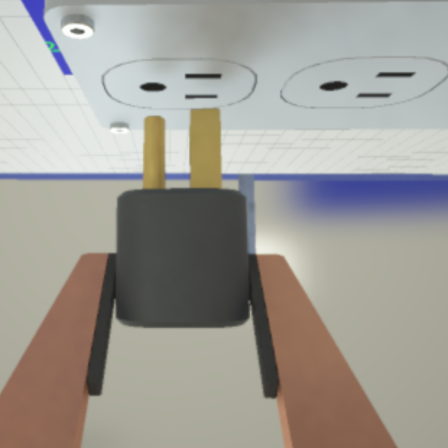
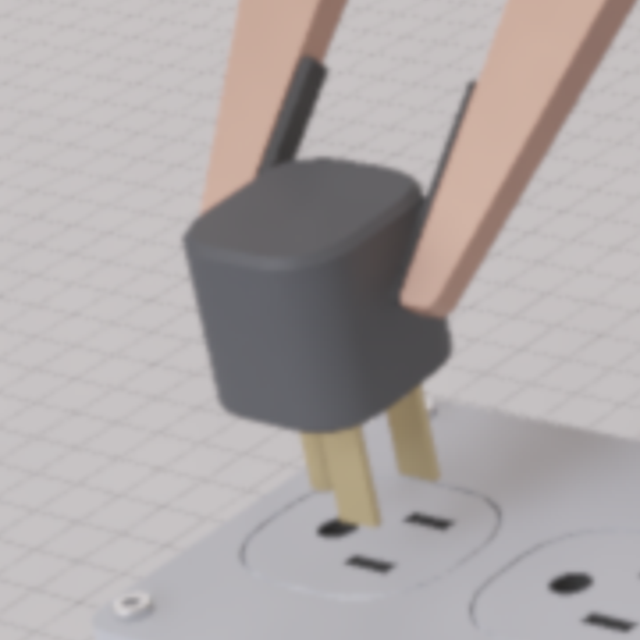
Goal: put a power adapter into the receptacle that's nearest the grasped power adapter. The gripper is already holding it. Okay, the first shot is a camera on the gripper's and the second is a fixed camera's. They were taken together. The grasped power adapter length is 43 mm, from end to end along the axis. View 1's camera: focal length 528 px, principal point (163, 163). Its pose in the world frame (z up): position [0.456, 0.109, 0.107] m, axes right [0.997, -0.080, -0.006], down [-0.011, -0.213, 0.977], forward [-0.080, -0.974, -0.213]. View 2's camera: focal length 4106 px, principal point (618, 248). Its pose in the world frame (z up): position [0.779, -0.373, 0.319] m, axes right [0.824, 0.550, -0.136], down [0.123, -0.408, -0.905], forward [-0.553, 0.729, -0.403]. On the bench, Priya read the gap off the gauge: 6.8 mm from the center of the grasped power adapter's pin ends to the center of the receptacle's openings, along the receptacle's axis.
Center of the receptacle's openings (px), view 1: (179, 87)
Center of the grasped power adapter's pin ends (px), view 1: (180, 117)
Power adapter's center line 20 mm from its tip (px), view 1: (181, 207)
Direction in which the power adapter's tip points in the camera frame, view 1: [0.00, -0.99, 0.17]
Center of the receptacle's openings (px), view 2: (370, 535)
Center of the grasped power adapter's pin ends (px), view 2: (361, 493)
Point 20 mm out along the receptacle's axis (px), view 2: (346, 404)
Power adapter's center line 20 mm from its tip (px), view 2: (334, 363)
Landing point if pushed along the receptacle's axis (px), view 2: (369, 538)
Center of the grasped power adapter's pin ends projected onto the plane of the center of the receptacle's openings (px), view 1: (180, 88)
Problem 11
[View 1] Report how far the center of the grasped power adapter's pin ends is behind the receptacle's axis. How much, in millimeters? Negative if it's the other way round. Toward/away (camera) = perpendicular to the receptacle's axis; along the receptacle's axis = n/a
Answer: 0.6
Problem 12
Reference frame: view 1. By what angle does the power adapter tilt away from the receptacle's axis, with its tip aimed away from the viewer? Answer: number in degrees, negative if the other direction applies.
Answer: -2.5
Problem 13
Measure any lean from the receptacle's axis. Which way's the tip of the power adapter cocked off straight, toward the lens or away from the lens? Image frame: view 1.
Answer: Toward
